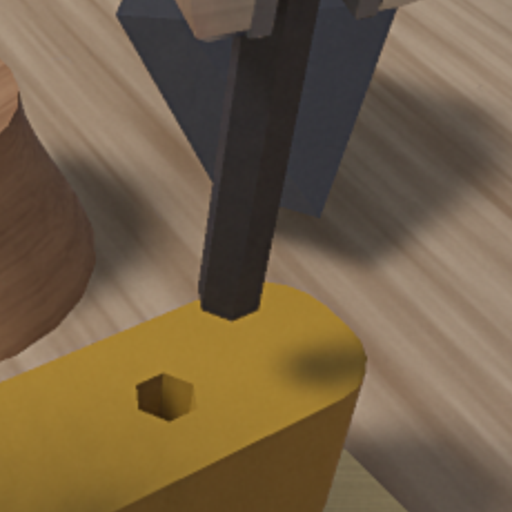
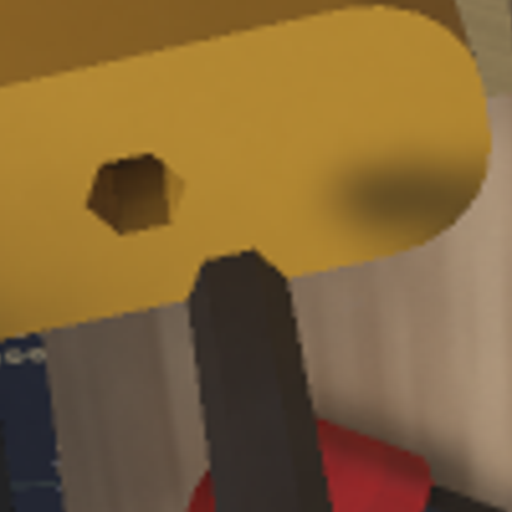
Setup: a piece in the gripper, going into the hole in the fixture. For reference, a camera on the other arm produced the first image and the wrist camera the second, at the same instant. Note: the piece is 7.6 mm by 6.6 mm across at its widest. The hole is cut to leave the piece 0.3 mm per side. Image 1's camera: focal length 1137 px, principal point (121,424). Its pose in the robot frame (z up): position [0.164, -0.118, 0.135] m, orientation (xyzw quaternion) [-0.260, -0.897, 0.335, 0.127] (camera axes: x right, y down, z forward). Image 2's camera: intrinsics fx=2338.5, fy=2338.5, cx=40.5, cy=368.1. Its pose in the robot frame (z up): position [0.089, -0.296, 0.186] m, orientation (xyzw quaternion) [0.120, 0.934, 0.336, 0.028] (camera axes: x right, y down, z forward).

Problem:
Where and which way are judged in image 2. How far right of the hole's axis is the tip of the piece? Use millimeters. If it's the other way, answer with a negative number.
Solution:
7

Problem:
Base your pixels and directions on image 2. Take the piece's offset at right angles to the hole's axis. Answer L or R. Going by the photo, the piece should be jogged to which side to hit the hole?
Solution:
L

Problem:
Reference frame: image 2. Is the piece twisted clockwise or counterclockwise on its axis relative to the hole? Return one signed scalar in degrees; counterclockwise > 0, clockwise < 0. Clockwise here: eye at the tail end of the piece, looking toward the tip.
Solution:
0

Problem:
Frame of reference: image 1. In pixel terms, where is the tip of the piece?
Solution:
(227,302)

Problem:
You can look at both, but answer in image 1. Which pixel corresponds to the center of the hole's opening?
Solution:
(166,396)

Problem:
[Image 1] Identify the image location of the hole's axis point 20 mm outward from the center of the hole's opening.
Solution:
(181,269)

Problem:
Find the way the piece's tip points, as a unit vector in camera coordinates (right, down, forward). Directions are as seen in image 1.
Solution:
[-0.06, 0.67, 0.74]

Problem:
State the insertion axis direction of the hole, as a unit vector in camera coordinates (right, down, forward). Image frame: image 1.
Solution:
[-0.05, 0.67, 0.74]

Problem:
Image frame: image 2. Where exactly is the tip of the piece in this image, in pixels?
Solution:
(236,285)

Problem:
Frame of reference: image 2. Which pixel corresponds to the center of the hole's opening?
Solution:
(135,194)

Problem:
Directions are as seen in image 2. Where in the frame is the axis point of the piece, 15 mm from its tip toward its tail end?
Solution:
(258,417)

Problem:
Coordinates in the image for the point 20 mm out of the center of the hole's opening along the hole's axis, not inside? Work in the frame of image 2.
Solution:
(152,355)

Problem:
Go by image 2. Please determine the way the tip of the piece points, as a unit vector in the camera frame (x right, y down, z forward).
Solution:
[-0.03, -0.63, 0.77]

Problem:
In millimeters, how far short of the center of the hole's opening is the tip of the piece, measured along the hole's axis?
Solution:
13 mm

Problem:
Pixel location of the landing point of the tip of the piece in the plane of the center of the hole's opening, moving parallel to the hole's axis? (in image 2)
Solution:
(221,184)

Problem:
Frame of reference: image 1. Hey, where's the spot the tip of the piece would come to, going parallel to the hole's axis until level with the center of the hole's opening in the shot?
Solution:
(214,381)
